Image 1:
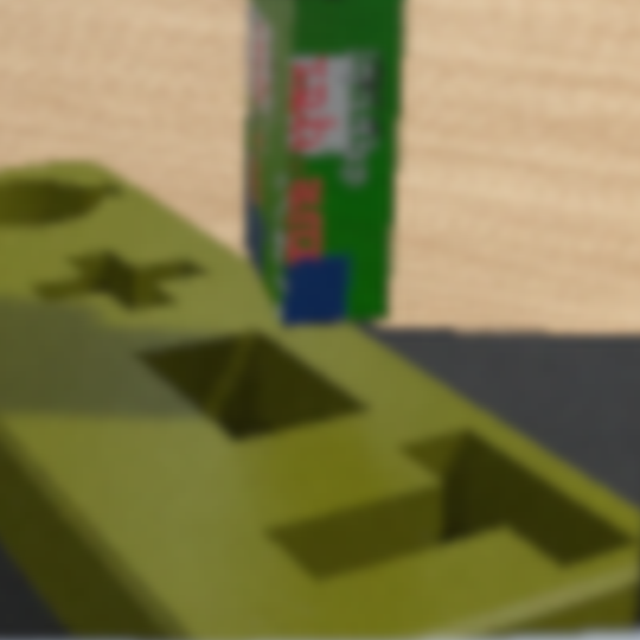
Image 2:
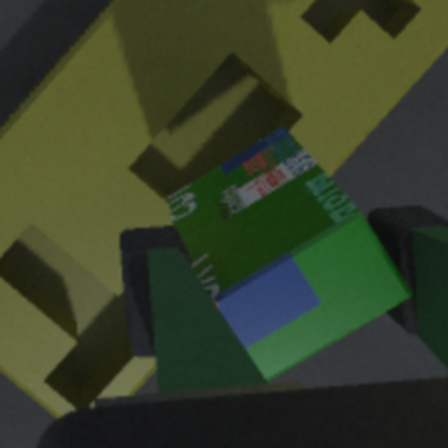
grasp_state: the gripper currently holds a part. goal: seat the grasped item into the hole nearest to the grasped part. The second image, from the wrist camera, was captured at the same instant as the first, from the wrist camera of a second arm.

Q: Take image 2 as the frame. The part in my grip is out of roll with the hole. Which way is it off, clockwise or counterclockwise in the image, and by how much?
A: Clockwise, by 16°.
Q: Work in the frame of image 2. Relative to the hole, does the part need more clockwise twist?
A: No.
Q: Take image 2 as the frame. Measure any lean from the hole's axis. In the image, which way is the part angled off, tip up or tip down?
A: Tip up
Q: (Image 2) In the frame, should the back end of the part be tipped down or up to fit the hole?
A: up
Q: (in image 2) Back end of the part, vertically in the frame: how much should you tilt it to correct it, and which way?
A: 4°, up
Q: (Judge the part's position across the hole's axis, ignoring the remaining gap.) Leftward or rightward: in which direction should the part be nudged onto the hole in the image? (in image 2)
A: Leftward
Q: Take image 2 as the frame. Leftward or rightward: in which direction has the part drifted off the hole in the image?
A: Rightward
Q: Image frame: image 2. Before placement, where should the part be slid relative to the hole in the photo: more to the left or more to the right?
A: It should be slid more to the left.
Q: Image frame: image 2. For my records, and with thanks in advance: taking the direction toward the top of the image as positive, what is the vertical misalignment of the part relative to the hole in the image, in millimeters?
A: -9 mm
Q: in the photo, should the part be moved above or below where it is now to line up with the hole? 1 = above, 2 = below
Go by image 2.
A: 1
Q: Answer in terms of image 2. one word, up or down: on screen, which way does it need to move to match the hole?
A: up
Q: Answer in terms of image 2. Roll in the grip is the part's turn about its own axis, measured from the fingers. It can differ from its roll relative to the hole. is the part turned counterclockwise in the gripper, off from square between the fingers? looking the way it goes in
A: yes
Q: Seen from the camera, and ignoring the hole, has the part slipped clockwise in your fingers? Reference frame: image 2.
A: No
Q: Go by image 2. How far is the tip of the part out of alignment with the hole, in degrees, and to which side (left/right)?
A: 3 degrees, right
